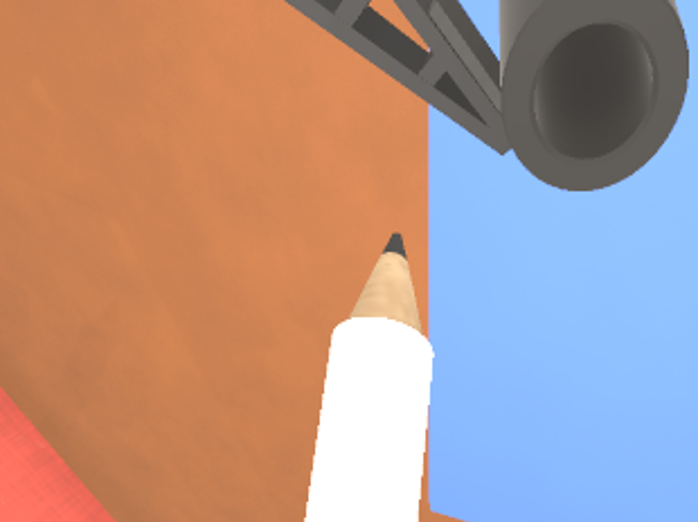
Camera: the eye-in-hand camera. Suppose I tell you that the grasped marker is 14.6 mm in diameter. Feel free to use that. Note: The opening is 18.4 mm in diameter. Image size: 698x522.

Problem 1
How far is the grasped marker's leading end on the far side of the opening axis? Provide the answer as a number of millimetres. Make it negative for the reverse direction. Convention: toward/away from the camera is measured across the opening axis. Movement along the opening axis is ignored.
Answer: +8.2

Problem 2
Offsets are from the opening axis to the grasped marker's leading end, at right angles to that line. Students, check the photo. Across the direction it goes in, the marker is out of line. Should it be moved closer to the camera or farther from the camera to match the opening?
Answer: Closer

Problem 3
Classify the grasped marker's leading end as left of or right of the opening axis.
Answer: Left

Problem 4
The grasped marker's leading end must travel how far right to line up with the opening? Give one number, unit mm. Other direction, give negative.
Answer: +31.0

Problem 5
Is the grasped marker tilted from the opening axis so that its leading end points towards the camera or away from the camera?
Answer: Towards

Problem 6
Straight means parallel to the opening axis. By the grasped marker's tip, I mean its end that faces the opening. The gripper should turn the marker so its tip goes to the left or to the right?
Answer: So the tip goes to the left.

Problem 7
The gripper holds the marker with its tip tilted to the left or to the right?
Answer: The tip is tilted to the right.
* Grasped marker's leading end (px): (396, 236)
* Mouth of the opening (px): (593, 100)
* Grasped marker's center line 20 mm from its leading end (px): (383, 349)
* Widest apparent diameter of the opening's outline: 140 px
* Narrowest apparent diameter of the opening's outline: 113 px
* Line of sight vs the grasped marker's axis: 49 degrees
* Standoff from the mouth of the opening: 19.8 mm
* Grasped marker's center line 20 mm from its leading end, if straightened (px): (387, 331)
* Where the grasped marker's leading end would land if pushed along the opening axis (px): (404, 158)
